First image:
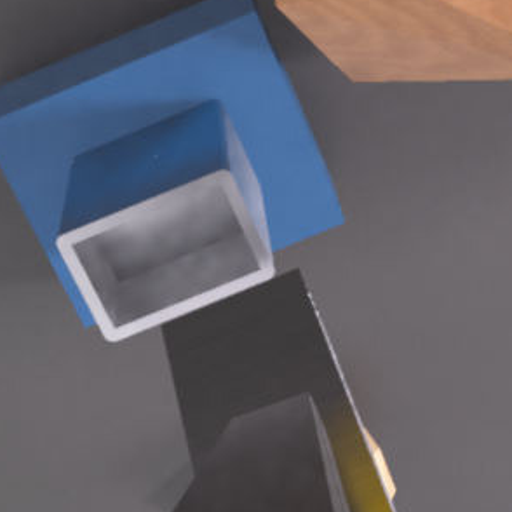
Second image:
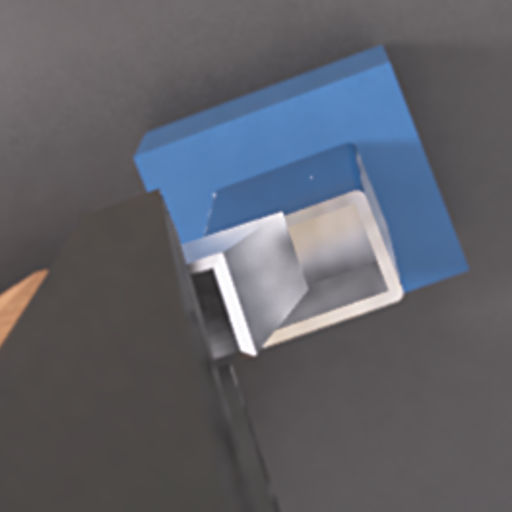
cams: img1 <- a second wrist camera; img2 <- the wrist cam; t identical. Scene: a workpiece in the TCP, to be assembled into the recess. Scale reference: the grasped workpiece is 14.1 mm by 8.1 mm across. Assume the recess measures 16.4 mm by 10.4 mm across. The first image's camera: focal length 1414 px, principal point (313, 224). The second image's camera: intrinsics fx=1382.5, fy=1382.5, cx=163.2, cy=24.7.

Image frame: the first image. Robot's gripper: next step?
Tilt the workpiece's back end 7° to the left and 10° toward the viewer, pivoting on its tip. Shift the workpiece 7 mm to the left and 3 mm toward the viewer. Then slide it straight in.
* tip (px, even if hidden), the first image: (242, 322)
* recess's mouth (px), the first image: (167, 257)
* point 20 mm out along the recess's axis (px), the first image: (167, 346)
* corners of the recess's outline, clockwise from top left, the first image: (70, 244), (221, 183), (261, 269), (114, 329)
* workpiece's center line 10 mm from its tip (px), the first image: (262, 385)
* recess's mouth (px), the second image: (300, 272)
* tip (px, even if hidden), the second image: (230, 270)
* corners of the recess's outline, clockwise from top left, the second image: (213, 254), (355, 203), (389, 291), (247, 340)
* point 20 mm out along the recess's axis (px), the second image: (301, 337)
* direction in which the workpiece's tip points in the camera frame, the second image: [0.22, 0.04, 0.98]
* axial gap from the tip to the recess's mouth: 9 mm
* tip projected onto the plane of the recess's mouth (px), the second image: (235, 243)
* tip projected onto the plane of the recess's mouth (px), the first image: (238, 281)
